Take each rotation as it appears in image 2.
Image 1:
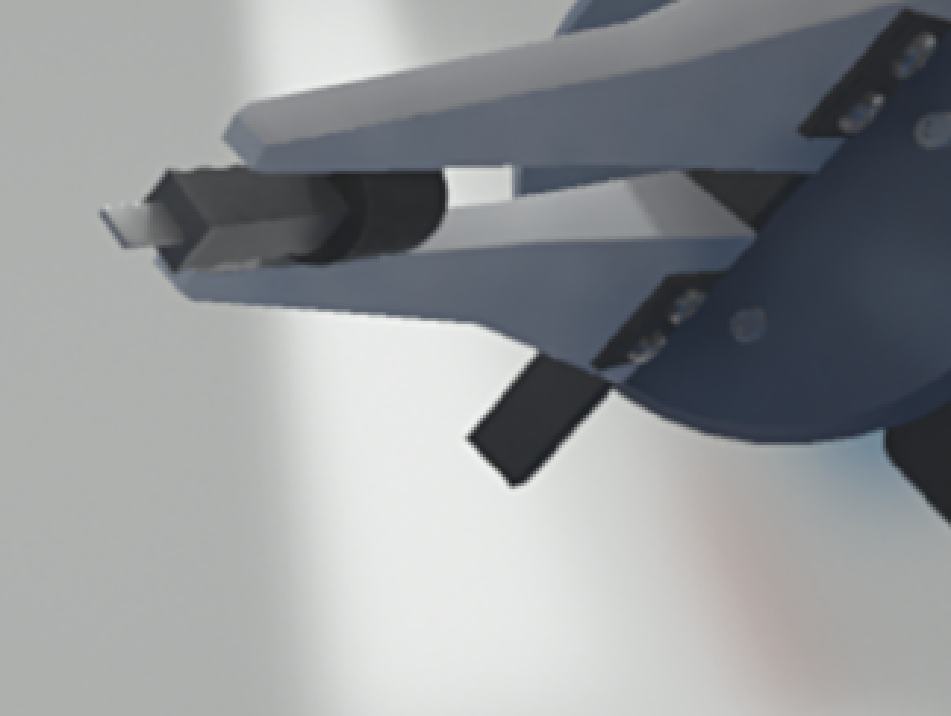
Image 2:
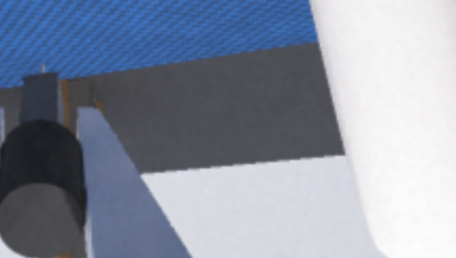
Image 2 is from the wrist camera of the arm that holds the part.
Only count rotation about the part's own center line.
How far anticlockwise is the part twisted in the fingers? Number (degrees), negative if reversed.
9
